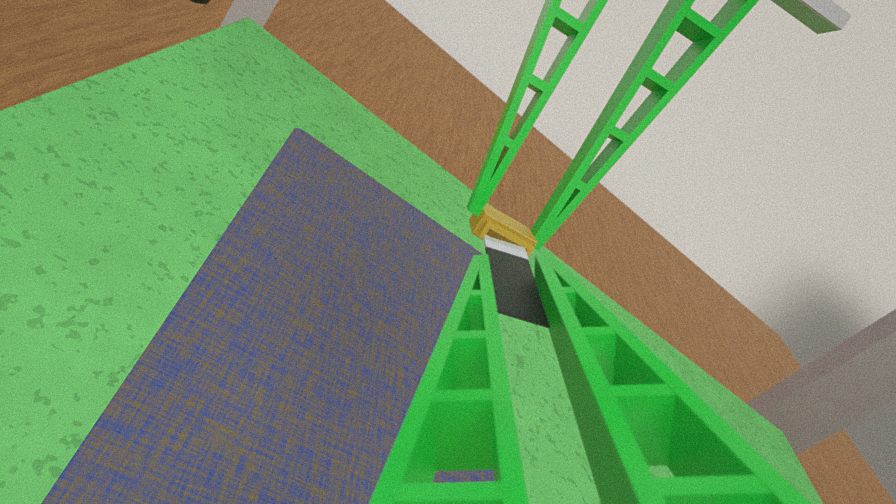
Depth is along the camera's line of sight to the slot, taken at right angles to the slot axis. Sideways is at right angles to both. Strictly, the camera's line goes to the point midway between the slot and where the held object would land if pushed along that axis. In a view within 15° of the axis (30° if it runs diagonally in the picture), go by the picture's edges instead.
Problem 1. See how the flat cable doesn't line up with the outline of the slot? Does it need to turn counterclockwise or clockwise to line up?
clockwise

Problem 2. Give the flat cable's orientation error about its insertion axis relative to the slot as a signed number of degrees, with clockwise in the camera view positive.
-12°

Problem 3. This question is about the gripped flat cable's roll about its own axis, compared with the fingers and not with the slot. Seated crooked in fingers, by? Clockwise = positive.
+20°

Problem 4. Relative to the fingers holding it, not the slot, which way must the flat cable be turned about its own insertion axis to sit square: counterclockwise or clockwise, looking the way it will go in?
Counterclockwise

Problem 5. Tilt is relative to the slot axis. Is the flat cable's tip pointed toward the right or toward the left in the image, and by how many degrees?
Toward the right, 3°

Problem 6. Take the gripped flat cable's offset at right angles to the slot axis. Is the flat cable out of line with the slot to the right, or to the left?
left

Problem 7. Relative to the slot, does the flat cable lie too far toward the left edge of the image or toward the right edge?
It lies too far toward the left edge.

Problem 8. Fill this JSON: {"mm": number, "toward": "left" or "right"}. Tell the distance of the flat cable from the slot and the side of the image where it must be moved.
{"mm": 0.9, "toward": "right"}

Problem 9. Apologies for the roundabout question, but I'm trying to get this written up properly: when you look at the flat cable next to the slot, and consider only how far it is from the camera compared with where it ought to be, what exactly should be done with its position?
Move it farther from the camera

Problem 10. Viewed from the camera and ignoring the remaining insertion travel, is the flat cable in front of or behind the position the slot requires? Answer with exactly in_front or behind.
in_front

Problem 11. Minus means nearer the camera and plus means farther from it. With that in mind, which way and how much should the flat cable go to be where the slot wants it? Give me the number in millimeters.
+2.5 mm
